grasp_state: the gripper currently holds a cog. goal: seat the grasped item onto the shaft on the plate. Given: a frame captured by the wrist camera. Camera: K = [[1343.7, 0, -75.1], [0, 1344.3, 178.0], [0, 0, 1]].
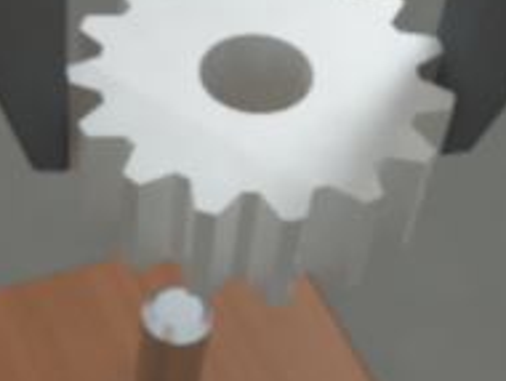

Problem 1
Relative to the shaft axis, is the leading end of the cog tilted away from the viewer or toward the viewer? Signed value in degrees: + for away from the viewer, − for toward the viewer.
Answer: +1
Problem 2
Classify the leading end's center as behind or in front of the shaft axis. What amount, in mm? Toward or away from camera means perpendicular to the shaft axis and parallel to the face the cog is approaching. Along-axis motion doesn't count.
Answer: In front, 0.2 mm
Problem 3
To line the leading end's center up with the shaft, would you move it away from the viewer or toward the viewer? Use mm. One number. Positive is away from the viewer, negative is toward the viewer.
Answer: +0.2
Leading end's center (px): (243, 162)
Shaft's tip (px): (178, 307)
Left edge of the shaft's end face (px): (155, 303)
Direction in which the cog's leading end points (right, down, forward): [0.09, 0.65, 0.76]
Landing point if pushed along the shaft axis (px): (213, 315)
